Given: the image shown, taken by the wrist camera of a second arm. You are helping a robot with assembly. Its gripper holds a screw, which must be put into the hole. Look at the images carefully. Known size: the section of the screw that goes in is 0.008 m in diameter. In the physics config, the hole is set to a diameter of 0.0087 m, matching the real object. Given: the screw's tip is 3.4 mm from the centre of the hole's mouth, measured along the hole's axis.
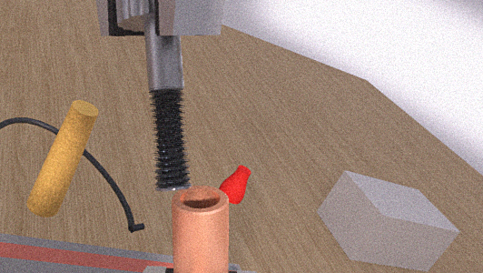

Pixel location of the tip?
(173, 188)
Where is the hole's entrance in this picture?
(200, 198)
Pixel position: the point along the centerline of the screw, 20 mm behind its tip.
(166, 94)
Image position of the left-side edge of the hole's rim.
(180, 198)
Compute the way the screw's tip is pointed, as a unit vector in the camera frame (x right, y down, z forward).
[0.08, 0.99, -0.10]
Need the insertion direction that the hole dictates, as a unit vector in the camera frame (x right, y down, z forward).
[0.01, 0.96, 0.27]
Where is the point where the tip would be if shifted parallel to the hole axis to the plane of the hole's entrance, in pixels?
(173, 203)
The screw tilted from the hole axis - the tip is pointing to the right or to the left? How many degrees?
3° right
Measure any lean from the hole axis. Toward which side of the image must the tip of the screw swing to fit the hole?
Left
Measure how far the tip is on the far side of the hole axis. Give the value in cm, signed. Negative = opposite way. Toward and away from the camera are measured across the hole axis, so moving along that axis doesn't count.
-0.19
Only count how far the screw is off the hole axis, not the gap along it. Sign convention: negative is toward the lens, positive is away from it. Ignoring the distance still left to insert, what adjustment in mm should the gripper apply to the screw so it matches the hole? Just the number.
1.9
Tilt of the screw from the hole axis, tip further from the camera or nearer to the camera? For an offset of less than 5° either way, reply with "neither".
Nearer
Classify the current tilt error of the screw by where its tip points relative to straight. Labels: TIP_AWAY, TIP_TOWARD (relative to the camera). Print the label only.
TIP_TOWARD
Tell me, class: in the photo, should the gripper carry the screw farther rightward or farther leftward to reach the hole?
It should carry it farther rightward.
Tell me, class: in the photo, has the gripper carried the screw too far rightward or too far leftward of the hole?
It has carried it too far leftward.
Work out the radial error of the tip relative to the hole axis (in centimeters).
0.60
